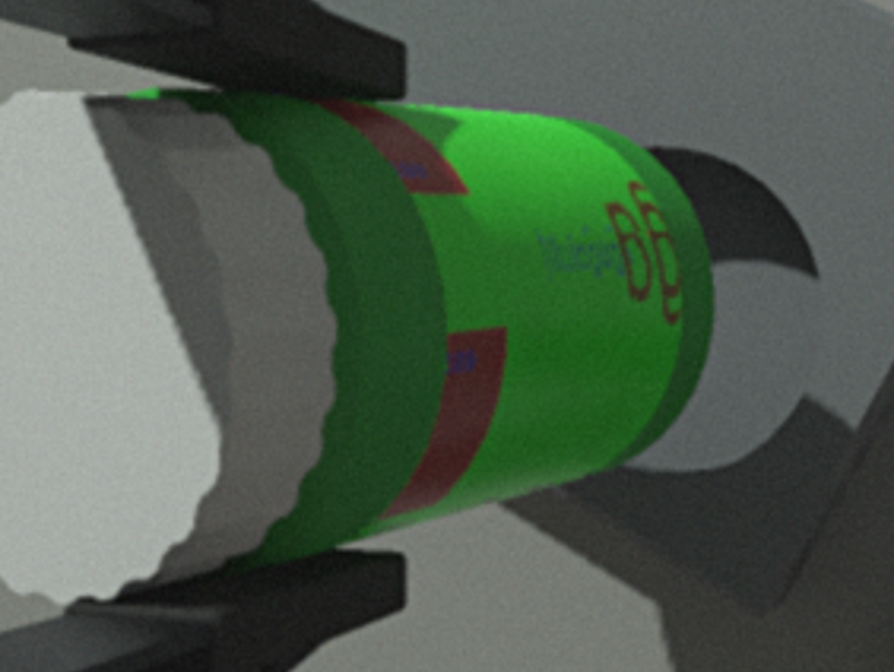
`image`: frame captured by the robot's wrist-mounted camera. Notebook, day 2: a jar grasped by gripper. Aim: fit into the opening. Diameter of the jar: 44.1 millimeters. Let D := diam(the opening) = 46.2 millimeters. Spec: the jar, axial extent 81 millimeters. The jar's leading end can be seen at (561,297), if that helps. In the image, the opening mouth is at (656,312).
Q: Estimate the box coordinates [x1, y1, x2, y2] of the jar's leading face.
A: [431, 135, 706, 457]
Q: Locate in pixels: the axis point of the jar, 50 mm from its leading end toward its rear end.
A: (295,323)
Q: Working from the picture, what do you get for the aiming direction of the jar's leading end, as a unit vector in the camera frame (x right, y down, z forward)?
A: [0.53, -0.05, 0.85]
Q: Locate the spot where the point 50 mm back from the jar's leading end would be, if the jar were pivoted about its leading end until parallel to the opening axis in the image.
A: (396,289)
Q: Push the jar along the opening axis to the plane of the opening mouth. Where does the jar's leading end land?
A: (621,300)
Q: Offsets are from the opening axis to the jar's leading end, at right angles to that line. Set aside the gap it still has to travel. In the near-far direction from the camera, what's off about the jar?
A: It's too far from the camera.
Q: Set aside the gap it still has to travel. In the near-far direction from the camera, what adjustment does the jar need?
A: Move it nearer the camera.
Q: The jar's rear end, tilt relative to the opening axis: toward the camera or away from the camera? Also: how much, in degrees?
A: Away, 13°
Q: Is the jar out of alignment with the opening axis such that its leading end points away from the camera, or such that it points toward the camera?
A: Toward
